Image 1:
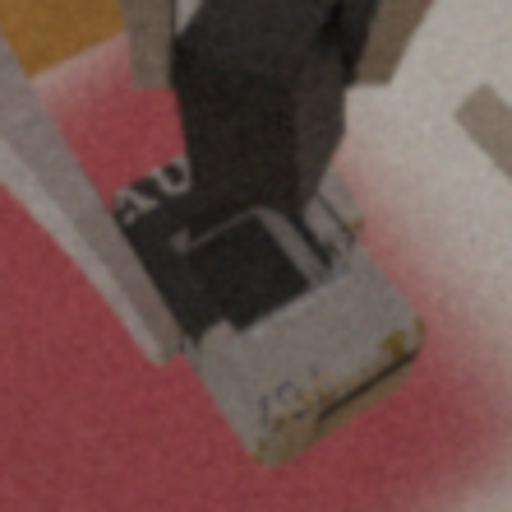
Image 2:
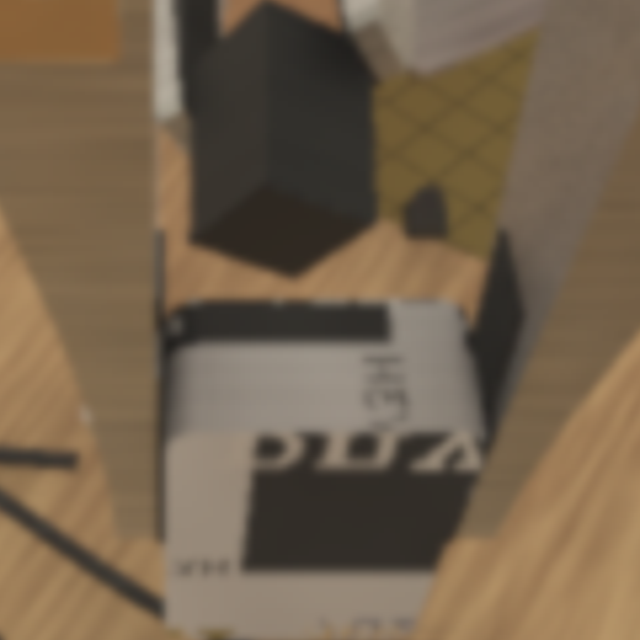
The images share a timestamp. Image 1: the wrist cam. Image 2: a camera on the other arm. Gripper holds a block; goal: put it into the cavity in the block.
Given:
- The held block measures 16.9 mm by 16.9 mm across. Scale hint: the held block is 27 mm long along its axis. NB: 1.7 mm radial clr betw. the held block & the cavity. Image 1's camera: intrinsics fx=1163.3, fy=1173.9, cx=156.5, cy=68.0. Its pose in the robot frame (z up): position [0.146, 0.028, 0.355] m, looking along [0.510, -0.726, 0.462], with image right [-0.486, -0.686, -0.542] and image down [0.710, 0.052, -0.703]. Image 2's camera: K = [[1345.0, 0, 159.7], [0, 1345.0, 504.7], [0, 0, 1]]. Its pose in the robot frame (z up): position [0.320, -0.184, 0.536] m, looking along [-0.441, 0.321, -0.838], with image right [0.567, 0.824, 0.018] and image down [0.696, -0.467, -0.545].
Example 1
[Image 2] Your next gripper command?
Swing the block's back end 2 degrees left and 10 degrees farther from the camera, pivoting on its tip. Roll it 32 degrees clockwise, as seen from its back end. Then slide it straight in.
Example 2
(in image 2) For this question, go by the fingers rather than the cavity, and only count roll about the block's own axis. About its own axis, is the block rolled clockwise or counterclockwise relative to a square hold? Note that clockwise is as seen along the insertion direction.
Clockwise
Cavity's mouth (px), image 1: [257, 253]
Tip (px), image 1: [269, 160]
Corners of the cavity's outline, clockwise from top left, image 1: [169, 236], [272, 177], [347, 271], [241, 336]
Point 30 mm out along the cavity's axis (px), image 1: [268, 150]
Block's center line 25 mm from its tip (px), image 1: [257, 32]
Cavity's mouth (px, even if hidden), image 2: [299, 413]
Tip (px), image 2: [281, 236]
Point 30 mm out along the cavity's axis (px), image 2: [287, 214]
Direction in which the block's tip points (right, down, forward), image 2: [-0.02, 0.94, -0.33]
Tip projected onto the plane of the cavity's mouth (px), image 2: [291, 410]
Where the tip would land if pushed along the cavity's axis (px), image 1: [260, 247]
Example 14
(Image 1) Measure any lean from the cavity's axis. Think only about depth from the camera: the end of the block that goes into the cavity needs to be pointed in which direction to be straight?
Away from the camera
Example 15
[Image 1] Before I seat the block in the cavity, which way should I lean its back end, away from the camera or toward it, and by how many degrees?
Toward the camera, by 7 degrees.
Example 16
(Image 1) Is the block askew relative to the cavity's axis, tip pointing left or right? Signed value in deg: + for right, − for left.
7
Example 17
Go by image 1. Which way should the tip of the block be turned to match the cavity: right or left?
Left
